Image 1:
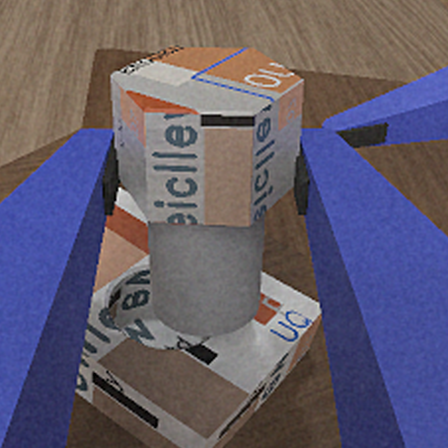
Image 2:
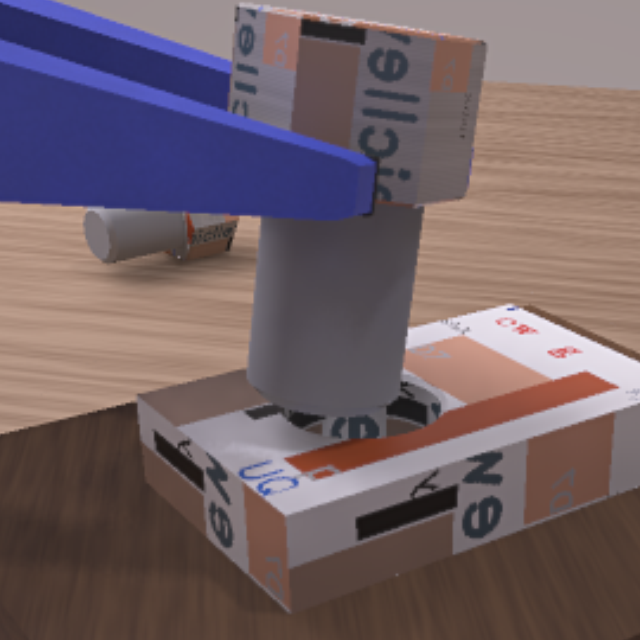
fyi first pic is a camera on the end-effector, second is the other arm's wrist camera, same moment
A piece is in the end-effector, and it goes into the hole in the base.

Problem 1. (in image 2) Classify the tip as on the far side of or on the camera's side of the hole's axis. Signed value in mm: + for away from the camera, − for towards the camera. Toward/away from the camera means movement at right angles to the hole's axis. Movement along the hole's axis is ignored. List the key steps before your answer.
Image 2: tip at [322, 396], hole at [363, 402]
Image 1: tip at [205, 307], hole at [165, 304]
Let g be the gap along the axis, d the offset away from image 2's camera, and s the offset to the right in image 2
s ≈ -6.0 mm
In image 2 it looks 0.9 mm out along the axis: 0.91 g + 0.41 d + 0.01 s = 0.9
In image 1 it looks 8.3 mm across the axis (right is positive): -0.88 d - 0.48 s = 8.3
Solving: g = 3.8 mm, d = -6.2 mm
Answer: -6.2
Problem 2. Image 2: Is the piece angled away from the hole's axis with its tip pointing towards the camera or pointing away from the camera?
Towards
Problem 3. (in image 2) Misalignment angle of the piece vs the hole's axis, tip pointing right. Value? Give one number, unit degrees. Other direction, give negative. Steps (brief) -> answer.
Tip at [322, 396]
50 mm back along its center line: [363, 36]
If it were straight, that would be at [308, 35]
The difference has a component of 55.0 px right
At about 7.76 px/mm, that's 55.0 / 7.76 = 7.1 mm
Its top leans asin(7.1 / 50) = 8° that way, so its tip points left
Answer: -8
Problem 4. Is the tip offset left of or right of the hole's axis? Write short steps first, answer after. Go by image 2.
Tip at [322, 396], hole at [363, 402]
Gap along the axis ≈ 3.8 mm
Pushed straight in, it lands at [323, 420]
Its miss has a component of 40.7 px left
Scale that way ≈ 6.74 px/mm
Offset = 40.7 / 6.74 = 6.0 mm
Answer: Left
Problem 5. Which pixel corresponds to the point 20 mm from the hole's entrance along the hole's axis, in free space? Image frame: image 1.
[178, 235]
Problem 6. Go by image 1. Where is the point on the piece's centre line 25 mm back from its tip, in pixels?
[206, 207]
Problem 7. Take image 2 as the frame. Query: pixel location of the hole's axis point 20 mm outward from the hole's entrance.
[360, 275]
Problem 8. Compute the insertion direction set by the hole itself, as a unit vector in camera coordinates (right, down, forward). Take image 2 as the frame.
[-0.02, 0.89, 0.46]
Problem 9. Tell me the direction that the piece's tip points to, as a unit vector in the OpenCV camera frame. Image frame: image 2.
[-0.15, 0.93, 0.34]
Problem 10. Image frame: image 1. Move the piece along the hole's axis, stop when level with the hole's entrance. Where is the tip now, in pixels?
[202, 319]
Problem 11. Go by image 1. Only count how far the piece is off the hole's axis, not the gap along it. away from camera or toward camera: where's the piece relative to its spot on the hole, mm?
toward camera, 2.0 mm
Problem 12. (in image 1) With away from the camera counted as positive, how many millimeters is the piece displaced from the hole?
-2.0 mm
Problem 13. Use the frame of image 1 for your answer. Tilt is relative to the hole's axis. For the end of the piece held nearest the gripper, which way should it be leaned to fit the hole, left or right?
right
